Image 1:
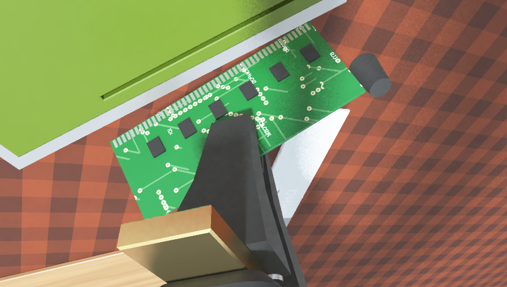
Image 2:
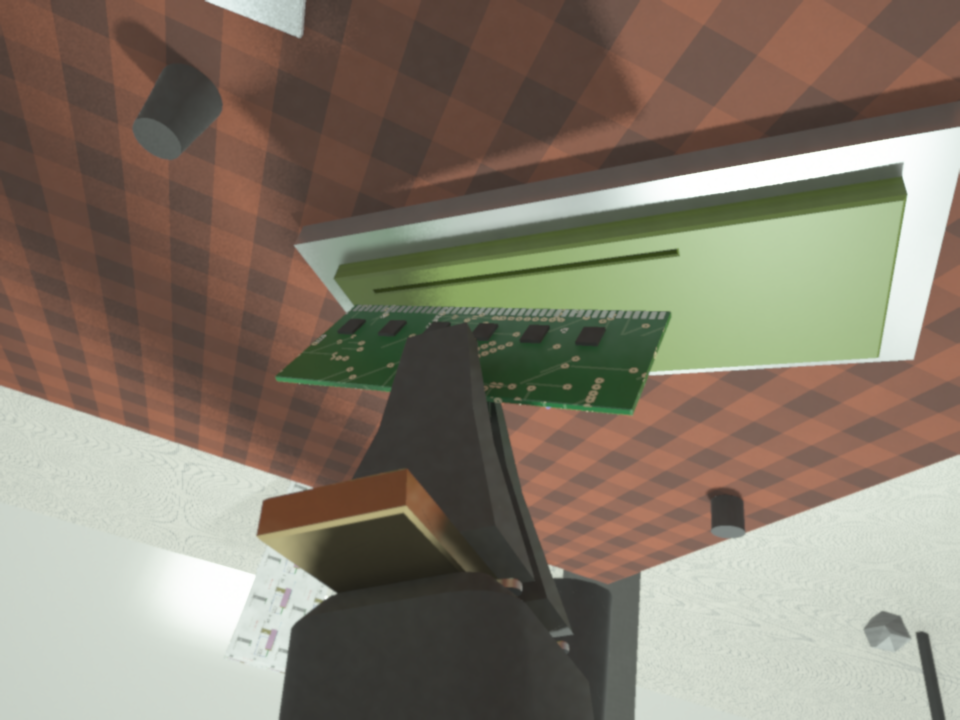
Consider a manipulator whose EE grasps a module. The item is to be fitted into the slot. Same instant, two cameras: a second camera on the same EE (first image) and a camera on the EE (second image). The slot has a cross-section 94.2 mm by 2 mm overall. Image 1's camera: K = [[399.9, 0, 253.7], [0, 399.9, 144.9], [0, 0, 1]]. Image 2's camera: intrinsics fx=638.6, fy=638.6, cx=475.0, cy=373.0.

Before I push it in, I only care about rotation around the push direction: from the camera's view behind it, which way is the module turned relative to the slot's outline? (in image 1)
Clockwise
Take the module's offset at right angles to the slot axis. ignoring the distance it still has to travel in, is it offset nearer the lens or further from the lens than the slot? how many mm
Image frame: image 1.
further from the lens, 4.9 mm
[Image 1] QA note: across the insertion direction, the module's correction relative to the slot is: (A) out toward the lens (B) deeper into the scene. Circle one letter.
A
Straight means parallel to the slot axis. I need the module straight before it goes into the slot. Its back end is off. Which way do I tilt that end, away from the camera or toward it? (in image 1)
Toward the camera.
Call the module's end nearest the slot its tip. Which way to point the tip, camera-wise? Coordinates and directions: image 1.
Away from the camera.
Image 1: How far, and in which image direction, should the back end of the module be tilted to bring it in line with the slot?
11° to the left
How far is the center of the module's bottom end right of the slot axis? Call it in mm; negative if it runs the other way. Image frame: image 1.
0.9
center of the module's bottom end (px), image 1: (210, 81)
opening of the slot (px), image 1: (197, 49)
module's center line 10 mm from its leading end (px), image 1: (221, 100)
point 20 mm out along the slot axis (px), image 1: (206, 75)
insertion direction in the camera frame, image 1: [-0.27, -0.69, 0.67]
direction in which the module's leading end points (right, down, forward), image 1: [-0.49, -0.78, 0.39]
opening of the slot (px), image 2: (510, 274)
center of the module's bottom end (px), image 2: (494, 309)
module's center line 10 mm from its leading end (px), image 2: (479, 328)
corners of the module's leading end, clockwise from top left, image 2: (362, 304), (661, 310), (661, 316), (363, 309)
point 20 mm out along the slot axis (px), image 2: (498, 327)
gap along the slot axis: 17.9 mm
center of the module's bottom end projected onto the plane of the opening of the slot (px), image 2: (505, 262)
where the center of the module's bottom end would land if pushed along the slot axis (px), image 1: (202, 57)
